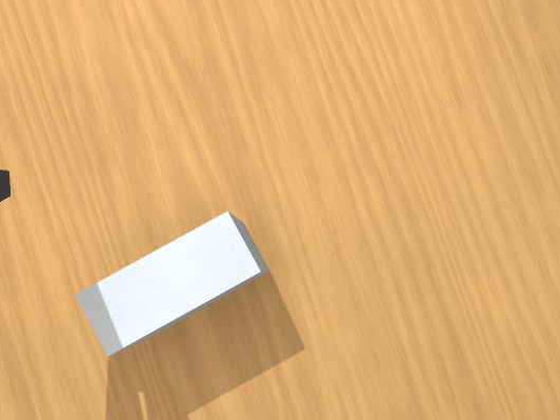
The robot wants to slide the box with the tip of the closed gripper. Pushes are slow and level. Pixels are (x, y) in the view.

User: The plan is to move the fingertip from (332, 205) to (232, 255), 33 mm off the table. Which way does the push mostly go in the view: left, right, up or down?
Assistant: left

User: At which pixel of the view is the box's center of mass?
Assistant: (184, 281)

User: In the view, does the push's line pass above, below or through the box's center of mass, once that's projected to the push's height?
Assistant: Through it

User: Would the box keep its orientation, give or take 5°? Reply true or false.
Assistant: true
